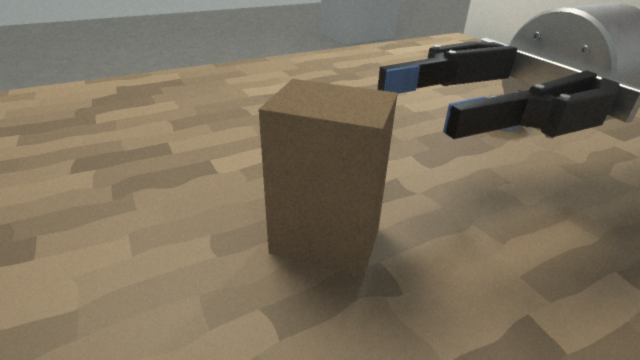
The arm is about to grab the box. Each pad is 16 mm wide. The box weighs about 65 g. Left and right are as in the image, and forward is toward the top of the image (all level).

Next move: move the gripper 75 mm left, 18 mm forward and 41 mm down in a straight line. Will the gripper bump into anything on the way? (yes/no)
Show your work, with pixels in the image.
Path of the gripper's tip: (413, 99) to (282, 146)
Height above the table: 90 mm to 49 mm
After 31 mm, a finger hits the box at (390, 124).
Answer: yes
